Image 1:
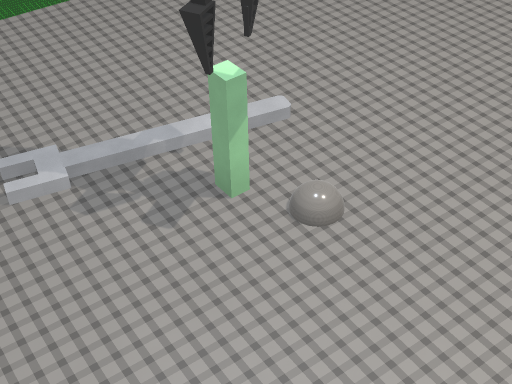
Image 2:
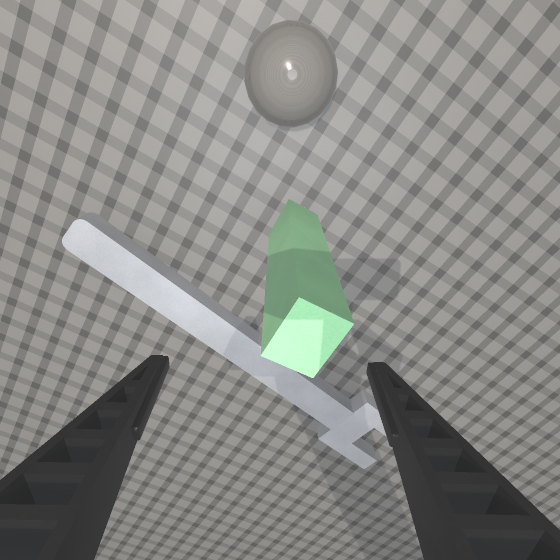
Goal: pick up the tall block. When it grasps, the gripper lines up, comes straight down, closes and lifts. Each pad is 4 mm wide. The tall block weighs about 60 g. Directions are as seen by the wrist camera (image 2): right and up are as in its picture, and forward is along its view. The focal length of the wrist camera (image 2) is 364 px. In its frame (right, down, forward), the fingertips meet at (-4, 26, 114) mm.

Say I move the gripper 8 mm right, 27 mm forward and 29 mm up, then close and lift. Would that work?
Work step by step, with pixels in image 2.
Open fingertips: (212, 271) and (371, 277)
Their height above the table: 95 mm
Way in: clear.
The fingers overlap it by 29 mm from their tips.
They only catch its edge, so the first finger pushes it aside.
Answer: No.
